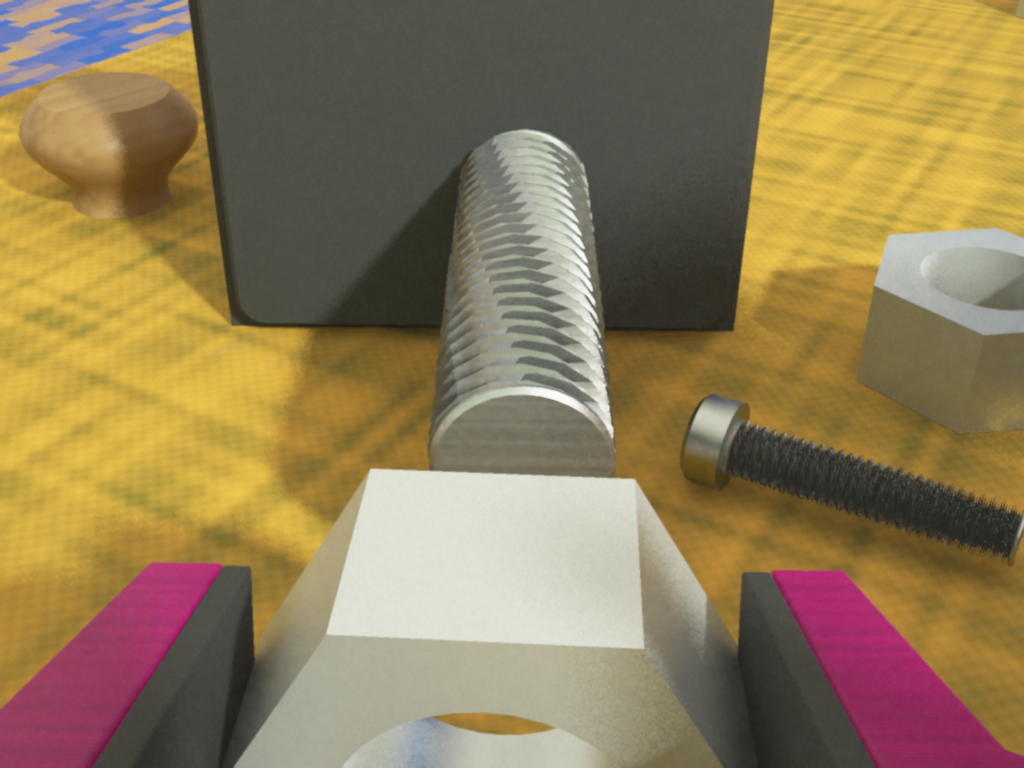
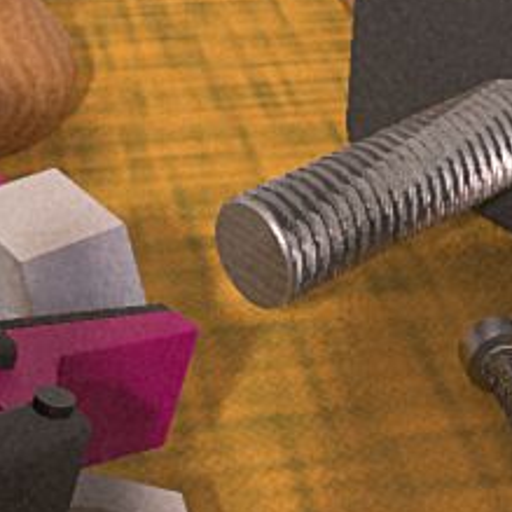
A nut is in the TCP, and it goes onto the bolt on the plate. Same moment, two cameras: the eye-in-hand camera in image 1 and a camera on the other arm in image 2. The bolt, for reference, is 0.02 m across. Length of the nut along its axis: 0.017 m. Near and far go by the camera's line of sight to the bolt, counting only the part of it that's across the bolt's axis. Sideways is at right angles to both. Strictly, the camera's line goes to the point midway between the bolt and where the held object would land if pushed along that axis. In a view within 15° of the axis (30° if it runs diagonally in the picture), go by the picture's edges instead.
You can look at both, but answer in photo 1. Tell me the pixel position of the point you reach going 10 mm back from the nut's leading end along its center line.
(492, 741)
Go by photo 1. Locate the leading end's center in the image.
(501, 641)
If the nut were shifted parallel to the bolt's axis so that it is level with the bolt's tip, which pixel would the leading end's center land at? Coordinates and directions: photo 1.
(506, 412)
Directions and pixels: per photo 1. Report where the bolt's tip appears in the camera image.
(522, 468)
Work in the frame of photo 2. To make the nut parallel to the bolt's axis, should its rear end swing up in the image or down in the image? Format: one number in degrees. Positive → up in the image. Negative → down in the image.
-3
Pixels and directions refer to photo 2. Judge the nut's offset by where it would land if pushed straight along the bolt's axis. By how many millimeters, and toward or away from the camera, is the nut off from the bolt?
3.4 mm toward the camera.
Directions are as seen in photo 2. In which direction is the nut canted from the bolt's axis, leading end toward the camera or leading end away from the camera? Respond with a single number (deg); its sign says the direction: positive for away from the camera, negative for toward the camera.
-1
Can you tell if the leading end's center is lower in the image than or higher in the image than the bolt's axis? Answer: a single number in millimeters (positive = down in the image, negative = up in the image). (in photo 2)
-6.2
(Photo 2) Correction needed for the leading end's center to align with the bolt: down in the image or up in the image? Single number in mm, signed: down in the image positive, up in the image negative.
6.2
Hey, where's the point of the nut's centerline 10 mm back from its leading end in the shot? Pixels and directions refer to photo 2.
(31, 310)
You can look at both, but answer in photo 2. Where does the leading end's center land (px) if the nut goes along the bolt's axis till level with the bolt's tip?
(245, 214)
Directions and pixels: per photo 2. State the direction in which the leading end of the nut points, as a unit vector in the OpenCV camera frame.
[0.79, -0.17, 0.59]
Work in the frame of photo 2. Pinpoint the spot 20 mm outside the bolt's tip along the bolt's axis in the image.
(155, 301)
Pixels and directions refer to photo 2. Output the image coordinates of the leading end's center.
(88, 287)
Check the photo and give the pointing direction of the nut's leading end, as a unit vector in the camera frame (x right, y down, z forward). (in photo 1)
[0.05, -0.52, 0.85]
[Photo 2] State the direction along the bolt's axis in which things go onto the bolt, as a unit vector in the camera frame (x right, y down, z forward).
[0.76, -0.21, 0.61]
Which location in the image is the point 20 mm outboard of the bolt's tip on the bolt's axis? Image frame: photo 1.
(522, 604)
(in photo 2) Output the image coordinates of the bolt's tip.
(250, 255)
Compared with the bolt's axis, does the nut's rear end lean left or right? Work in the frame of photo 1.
Left
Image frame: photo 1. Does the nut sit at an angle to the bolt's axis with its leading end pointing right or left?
Right
